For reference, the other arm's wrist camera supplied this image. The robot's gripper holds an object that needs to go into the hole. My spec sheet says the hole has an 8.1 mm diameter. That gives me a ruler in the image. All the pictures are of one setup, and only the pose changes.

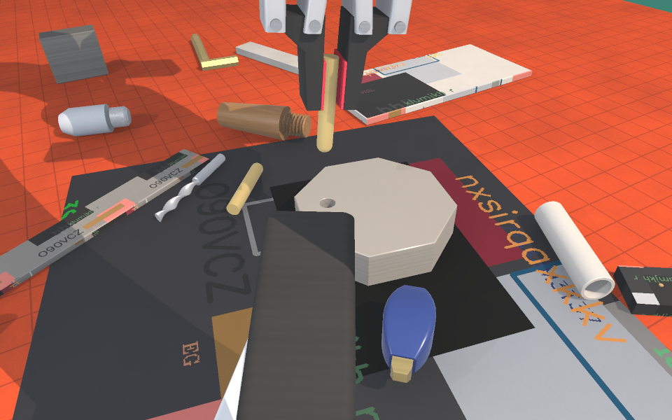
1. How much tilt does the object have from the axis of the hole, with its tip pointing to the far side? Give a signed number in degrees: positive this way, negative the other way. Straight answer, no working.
-4
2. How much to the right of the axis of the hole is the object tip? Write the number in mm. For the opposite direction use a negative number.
-1
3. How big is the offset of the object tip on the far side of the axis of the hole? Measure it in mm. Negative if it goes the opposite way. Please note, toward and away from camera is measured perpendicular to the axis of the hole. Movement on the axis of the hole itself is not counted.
3
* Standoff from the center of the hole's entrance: 29 mm

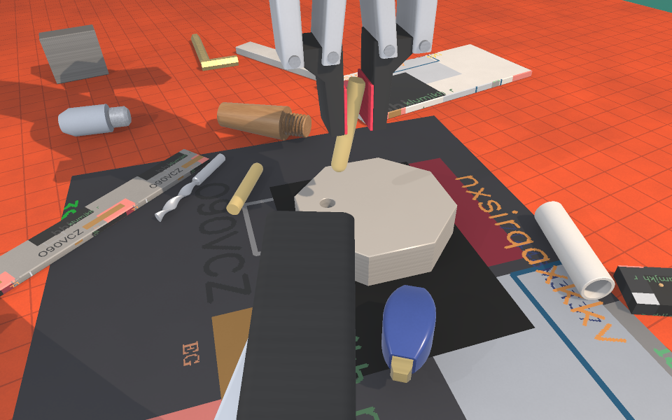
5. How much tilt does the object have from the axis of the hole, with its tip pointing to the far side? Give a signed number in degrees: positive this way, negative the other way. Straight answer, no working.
-3
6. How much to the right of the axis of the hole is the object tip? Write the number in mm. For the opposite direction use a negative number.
6
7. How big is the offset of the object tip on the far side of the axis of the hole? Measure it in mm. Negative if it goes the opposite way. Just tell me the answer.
-3
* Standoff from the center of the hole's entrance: 22 mm

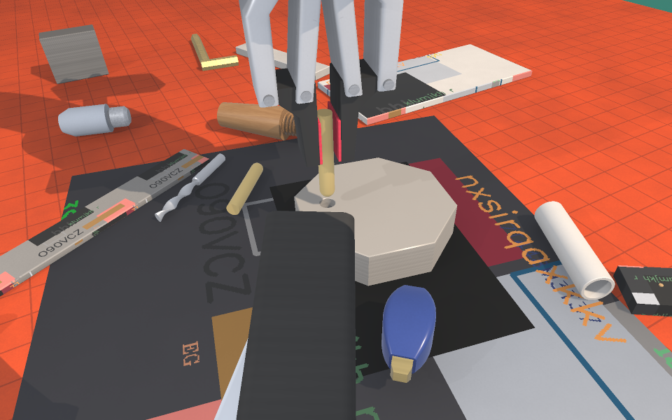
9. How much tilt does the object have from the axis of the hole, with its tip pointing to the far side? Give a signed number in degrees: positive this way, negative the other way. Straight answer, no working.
0
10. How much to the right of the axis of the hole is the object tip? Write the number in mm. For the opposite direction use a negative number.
0
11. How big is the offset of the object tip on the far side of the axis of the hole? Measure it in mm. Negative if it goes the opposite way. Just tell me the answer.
-2
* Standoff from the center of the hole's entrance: 6 mm

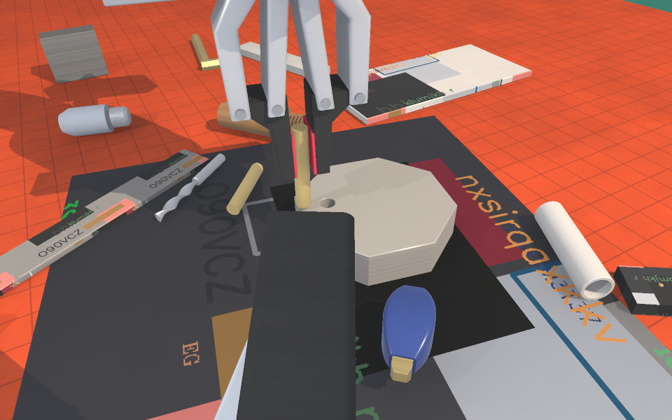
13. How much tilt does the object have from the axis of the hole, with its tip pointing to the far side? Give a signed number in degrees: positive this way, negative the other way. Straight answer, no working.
0
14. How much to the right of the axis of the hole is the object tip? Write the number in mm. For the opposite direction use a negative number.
-12
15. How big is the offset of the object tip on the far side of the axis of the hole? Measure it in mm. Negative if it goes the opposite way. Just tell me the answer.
-3
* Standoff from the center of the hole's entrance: 0 mm

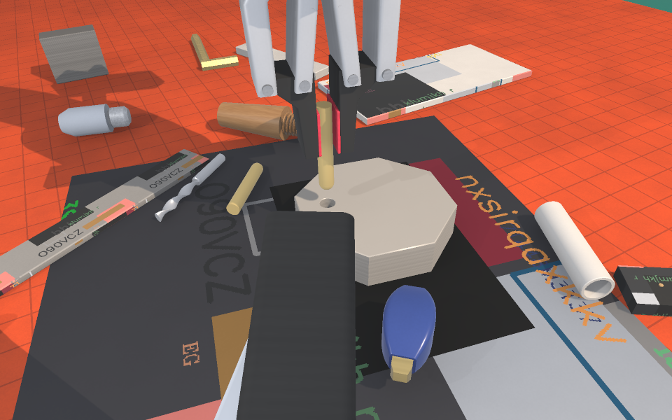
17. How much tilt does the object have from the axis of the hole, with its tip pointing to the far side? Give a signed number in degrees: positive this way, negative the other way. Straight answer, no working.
0
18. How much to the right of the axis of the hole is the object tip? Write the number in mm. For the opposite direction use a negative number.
0
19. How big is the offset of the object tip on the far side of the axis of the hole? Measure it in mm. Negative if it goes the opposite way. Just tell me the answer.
0
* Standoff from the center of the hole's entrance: 9 mm

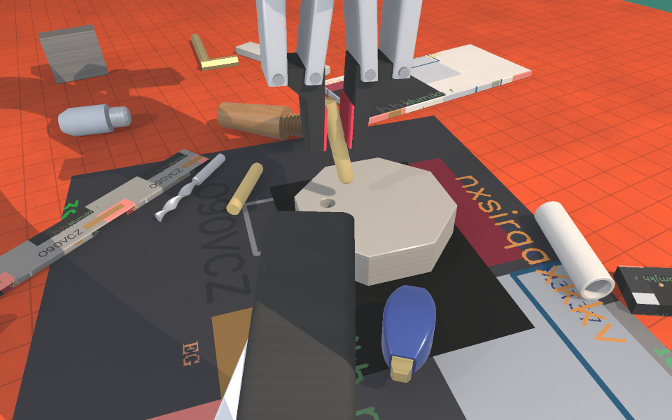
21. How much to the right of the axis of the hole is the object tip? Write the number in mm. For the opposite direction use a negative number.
11
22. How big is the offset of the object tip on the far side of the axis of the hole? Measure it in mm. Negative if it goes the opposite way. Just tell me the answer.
3
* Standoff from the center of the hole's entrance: 10 mm

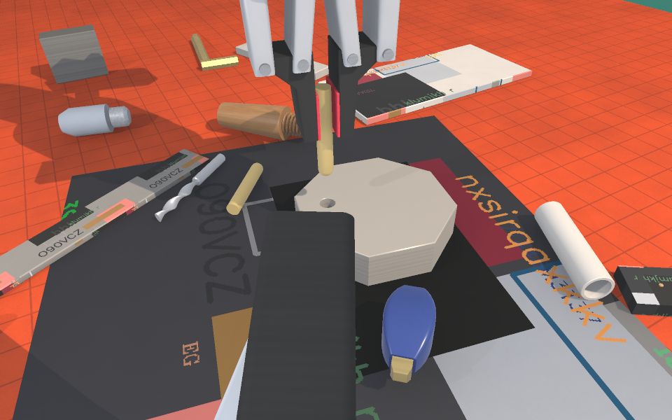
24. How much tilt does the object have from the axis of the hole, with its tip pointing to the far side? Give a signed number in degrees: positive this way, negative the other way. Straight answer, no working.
0
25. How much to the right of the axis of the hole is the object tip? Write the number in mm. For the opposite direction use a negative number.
0
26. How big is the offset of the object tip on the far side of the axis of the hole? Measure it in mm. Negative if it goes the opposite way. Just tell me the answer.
0
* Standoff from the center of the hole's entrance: 18 mm

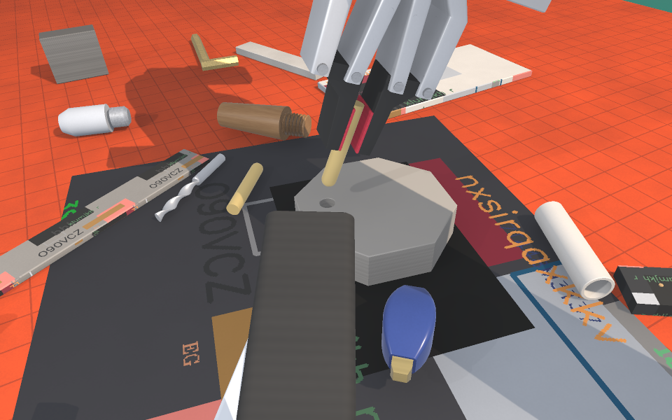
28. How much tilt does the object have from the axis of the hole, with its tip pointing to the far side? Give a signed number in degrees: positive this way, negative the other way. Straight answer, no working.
-4
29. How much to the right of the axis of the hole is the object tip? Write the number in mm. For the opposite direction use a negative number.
0
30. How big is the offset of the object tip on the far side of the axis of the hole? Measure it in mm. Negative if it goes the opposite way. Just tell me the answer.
2
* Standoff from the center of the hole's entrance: 9 mm
